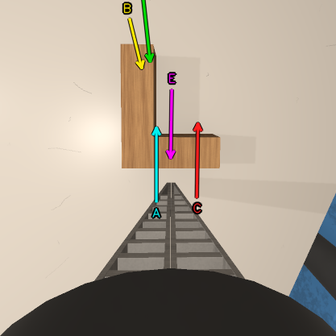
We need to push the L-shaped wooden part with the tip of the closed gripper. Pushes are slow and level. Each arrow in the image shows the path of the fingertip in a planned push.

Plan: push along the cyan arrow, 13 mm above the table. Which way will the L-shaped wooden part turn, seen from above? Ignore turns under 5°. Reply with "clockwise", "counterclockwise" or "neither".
neither
